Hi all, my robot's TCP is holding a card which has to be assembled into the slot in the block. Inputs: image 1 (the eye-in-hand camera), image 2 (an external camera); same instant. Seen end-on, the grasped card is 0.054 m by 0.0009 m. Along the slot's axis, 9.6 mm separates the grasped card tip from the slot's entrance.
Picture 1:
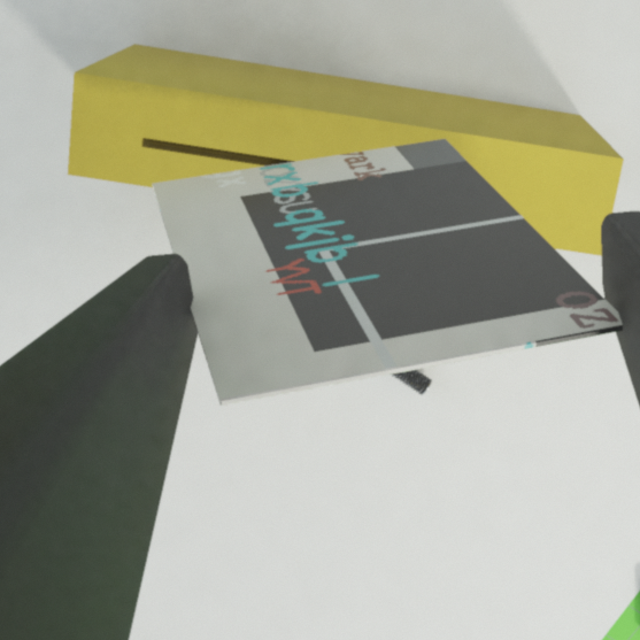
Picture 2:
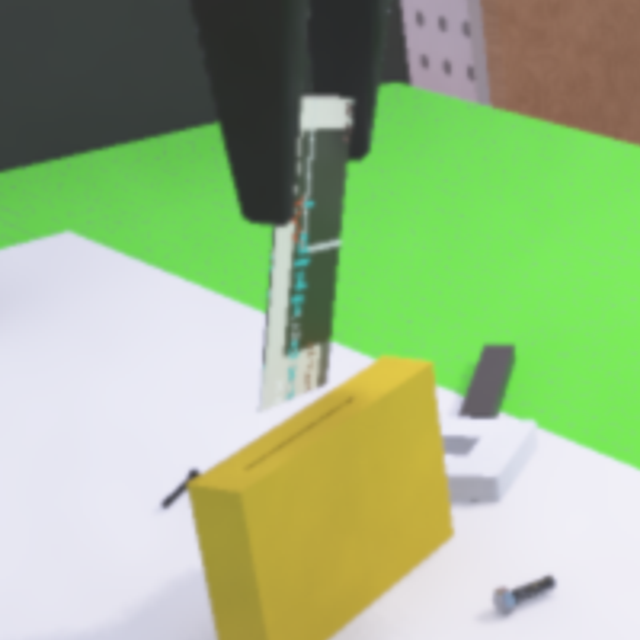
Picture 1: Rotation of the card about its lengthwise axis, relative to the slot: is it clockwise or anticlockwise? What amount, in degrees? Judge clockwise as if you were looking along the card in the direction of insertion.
Anticlockwise, 14°

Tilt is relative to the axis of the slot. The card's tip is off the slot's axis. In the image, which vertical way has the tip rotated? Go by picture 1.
Up

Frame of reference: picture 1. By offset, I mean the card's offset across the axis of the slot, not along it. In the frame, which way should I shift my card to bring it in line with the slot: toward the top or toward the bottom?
bottom

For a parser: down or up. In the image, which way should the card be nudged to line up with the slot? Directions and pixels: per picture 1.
down

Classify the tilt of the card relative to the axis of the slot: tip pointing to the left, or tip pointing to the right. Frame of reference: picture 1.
Left

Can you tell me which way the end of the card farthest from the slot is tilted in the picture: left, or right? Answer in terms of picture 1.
Right
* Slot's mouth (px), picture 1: (288, 164)
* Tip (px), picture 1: (301, 162)
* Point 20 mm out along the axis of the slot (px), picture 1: (279, 184)
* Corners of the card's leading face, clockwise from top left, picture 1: (159, 181), (437, 139), (437, 144), (160, 186)
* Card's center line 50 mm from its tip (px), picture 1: (365, 262)
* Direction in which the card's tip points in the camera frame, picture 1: [-0.26, -0.47, 0.84]
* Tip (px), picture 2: (294, 398)
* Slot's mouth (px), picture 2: (300, 433)
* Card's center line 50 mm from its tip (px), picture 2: (309, 227)
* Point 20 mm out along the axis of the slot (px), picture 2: (290, 369)
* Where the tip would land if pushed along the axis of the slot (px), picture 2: (299, 428)
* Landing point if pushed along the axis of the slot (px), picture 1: (304, 154)

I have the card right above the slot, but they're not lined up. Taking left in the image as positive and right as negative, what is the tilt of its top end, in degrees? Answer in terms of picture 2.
-14°
